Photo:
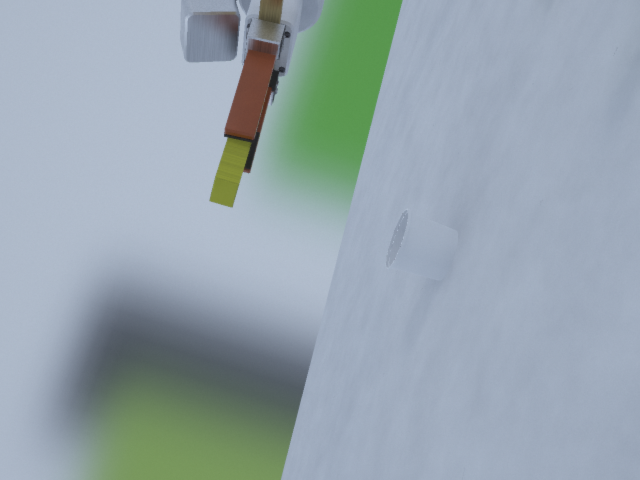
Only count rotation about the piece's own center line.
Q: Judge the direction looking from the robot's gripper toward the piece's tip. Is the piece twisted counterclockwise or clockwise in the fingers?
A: counterclockwise
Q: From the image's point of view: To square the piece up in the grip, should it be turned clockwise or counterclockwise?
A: counterclockwise
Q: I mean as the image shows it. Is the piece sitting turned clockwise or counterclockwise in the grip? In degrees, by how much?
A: 6.2 degrees clockwise
